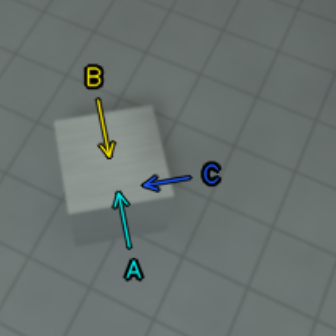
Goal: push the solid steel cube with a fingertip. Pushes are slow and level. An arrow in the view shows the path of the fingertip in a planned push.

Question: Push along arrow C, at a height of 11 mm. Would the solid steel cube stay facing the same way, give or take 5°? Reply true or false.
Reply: true
